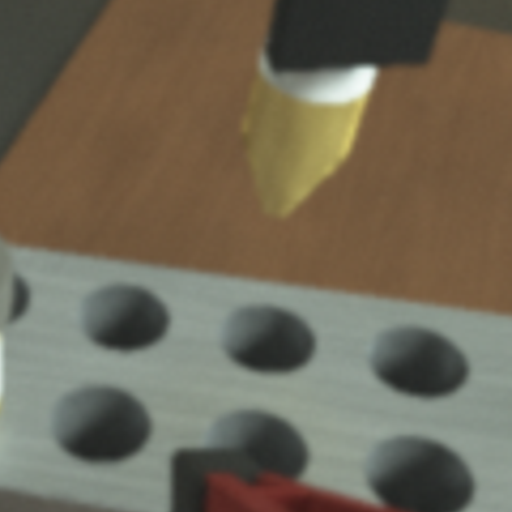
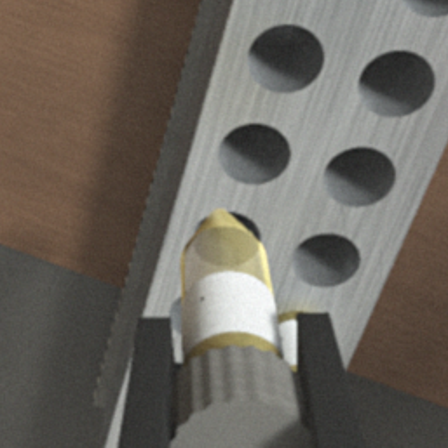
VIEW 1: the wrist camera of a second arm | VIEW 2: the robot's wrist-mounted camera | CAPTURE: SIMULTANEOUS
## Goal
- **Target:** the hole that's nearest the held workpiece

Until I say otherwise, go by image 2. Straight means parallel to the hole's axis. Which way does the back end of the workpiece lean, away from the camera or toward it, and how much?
Toward the camera, 2 degrees.
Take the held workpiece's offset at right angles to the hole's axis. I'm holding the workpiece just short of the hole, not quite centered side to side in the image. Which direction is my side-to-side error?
Leftward.
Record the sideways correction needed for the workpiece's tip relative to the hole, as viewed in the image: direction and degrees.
Right, 2°
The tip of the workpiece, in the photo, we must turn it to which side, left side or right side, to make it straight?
right
